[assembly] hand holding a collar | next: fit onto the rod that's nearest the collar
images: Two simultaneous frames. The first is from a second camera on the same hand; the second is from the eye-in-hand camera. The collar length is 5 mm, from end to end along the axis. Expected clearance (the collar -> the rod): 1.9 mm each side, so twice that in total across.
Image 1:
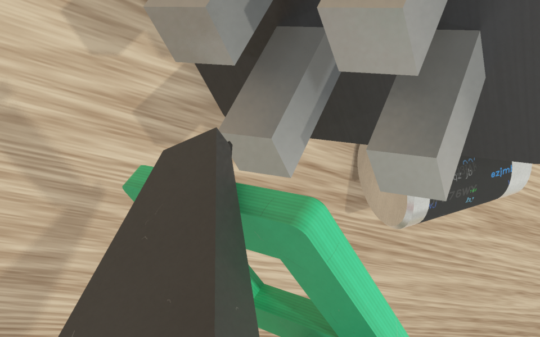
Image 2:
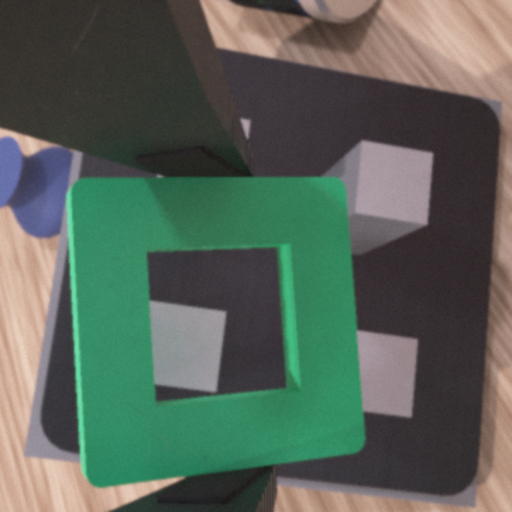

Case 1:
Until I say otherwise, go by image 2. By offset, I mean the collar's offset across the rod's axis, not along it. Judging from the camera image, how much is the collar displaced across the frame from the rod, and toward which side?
0.7 mm toward the left

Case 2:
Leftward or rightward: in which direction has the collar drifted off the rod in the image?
Leftward

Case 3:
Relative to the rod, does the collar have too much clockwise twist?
No.

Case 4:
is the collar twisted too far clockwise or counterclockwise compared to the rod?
counterclockwise

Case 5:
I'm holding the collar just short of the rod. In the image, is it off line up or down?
up

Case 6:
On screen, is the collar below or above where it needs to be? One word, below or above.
above

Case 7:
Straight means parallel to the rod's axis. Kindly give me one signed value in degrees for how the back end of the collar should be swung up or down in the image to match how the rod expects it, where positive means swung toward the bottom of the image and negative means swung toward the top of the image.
-4°

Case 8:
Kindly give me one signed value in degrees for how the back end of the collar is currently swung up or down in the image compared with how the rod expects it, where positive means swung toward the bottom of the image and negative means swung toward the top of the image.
+4°

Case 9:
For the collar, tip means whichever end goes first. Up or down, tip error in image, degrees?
Up 4°

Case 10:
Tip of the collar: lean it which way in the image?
Right
